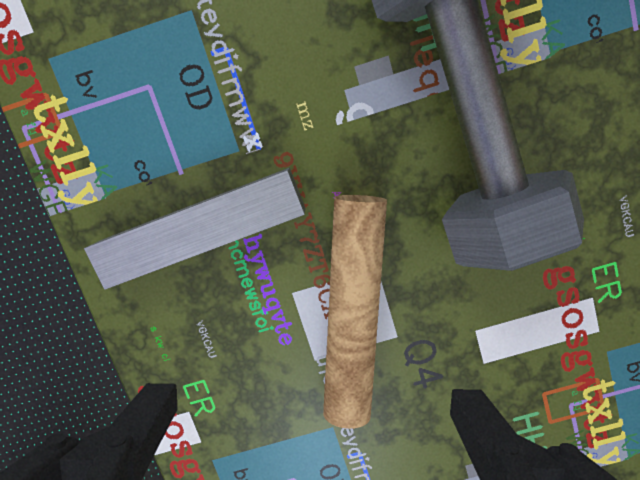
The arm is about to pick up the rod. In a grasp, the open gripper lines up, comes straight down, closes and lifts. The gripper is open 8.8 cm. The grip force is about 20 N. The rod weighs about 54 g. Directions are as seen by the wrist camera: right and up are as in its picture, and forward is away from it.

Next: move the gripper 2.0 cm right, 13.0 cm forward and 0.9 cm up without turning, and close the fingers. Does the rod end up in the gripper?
Yes

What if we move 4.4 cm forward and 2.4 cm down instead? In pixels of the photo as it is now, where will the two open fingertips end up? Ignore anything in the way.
(208, 420) and (422, 425)
